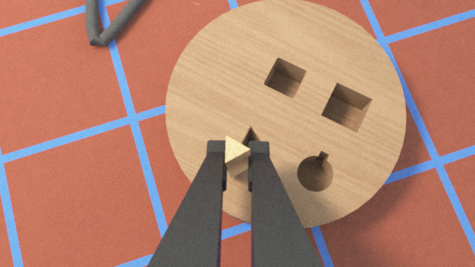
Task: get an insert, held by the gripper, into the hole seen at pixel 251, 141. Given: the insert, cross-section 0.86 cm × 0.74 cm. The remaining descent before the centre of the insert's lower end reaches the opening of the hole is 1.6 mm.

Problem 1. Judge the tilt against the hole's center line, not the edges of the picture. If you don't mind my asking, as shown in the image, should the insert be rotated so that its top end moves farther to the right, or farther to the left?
Its top end should move 2.1° farther to the right.

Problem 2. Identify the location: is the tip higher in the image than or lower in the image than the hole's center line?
Lower

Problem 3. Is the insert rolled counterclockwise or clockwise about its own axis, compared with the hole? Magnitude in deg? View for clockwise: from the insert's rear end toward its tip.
Counterclockwise, 26.3°

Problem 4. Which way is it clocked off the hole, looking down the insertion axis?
Counterclockwise
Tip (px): [237, 166]
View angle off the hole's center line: 12.8°
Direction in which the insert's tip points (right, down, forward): [0.04, 0.26, 0.97]
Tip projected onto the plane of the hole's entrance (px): [237, 167]
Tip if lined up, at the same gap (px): [252, 140]
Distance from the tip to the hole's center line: 11.5 mm
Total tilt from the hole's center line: 2.4°
